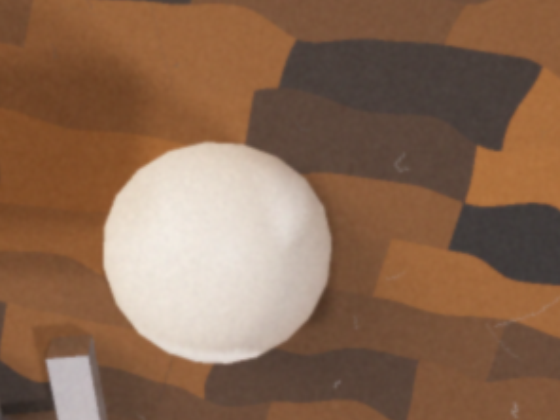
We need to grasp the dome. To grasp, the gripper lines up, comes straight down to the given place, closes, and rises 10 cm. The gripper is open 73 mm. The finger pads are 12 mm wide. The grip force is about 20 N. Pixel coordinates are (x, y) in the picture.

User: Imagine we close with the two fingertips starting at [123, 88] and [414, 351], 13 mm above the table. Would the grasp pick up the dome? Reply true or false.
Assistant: false
